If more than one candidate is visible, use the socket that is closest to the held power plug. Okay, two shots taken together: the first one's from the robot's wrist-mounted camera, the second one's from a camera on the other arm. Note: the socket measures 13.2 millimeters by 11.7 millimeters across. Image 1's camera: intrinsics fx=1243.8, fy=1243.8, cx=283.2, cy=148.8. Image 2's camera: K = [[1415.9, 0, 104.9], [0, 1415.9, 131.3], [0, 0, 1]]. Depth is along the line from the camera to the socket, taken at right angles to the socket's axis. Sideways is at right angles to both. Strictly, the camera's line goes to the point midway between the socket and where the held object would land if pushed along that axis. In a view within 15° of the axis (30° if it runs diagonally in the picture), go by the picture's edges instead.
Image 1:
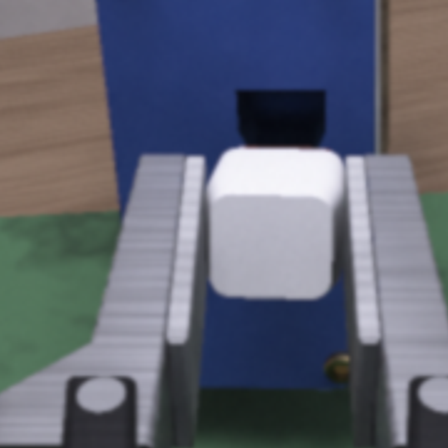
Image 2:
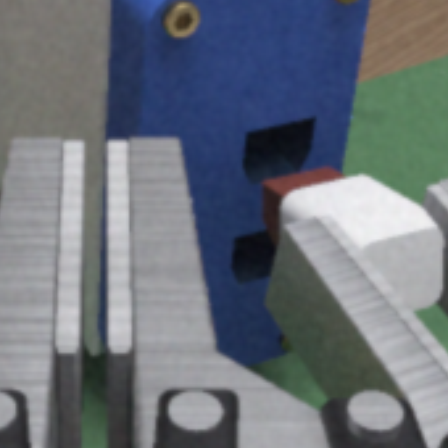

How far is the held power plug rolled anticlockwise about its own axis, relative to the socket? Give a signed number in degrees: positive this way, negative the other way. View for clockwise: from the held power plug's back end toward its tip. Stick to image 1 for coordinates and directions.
-2
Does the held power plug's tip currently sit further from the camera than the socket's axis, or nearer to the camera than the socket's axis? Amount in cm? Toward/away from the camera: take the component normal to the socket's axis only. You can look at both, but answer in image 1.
Further, 0.66 cm
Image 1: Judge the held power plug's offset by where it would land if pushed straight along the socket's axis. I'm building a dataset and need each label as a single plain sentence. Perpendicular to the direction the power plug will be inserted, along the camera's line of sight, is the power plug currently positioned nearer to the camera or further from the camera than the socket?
It is positioned further from the camera.
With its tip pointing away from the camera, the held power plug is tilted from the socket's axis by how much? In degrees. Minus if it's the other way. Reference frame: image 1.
+17
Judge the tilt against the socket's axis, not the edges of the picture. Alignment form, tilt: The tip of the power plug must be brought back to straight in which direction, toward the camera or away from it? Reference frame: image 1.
The tip must be brought back 17° toward the camera.
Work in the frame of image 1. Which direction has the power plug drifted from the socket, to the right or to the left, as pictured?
It has drifted to the right.
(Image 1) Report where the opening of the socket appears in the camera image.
[281, 124]
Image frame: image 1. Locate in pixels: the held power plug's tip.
[285, 185]
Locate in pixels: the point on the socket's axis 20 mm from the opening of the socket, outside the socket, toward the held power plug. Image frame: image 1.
[271, 194]
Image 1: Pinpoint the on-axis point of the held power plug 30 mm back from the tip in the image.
[271, 244]
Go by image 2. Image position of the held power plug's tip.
[295, 205]
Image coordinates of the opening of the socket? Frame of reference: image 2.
[277, 152]
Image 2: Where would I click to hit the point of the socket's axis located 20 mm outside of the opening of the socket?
[338, 223]
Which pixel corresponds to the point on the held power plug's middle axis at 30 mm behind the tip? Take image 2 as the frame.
[397, 272]
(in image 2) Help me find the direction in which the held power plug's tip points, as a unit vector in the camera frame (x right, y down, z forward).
[-0.39, -0.29, 0.87]
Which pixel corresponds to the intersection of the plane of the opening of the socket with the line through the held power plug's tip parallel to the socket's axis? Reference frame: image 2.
[277, 183]
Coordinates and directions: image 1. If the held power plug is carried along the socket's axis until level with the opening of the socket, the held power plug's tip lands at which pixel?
[287, 163]
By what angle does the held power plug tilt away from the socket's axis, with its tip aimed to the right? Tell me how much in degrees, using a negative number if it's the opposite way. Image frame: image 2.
-11
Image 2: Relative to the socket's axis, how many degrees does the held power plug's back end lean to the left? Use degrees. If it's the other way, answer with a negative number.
-11
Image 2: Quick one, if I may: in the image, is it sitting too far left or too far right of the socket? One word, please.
left
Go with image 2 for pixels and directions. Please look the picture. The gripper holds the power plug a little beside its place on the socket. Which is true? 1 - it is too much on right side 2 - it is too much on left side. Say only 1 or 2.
2
